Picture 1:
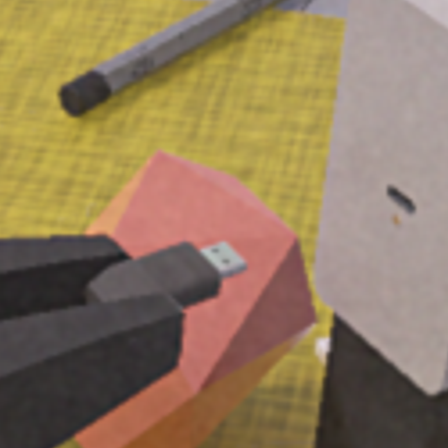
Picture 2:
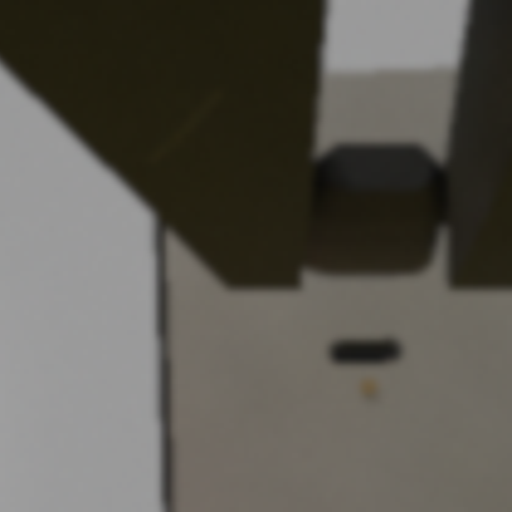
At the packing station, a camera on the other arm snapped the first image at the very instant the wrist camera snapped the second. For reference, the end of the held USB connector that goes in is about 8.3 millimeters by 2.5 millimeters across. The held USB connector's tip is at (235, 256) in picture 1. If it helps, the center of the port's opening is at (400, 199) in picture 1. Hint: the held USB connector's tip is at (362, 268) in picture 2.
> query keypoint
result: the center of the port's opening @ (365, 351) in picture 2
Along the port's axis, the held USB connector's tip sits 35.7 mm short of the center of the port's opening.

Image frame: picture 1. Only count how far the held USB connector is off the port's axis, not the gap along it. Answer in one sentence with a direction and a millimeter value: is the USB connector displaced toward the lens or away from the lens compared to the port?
It is displaced 3 mm away from the lens.

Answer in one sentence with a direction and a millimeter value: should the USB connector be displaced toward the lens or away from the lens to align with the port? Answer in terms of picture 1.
It should be displaced 3 mm toward the lens.

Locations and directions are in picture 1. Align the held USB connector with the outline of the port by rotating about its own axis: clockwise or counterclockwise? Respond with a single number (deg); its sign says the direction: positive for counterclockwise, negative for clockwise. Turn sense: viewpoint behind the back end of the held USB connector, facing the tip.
2.6

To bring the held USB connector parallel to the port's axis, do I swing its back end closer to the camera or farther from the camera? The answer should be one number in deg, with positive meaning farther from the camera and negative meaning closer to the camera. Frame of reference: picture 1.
-1.6

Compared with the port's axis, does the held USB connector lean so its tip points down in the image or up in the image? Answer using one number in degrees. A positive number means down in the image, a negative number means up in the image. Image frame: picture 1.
-1.7
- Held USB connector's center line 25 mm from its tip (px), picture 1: (117, 298)
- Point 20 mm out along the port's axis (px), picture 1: (313, 227)
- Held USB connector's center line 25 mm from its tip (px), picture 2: (376, 182)
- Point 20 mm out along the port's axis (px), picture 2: (374, 294)
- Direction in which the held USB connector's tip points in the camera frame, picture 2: [0.00, 0.33, 0.94]
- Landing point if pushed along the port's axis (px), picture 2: (348, 373)
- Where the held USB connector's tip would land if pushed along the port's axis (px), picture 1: (391, 206)
